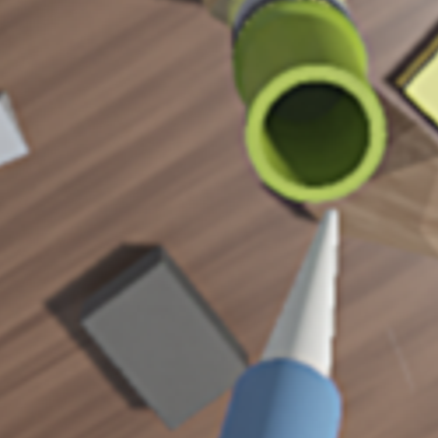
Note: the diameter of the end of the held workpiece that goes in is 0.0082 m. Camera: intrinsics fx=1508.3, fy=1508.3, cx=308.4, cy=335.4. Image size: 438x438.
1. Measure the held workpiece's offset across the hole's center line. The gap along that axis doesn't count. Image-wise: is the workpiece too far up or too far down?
Too far down
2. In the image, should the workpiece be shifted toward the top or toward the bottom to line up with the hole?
Toward the top
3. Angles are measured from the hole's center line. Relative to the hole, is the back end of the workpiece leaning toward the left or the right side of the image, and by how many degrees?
Toward the left side, 10 degrees
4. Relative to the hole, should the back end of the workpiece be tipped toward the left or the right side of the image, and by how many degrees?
Toward the right side, 10 degrees
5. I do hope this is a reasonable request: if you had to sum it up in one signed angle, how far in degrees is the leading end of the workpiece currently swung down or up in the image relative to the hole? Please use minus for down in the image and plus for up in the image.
+10°
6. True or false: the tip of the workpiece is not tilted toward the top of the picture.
False
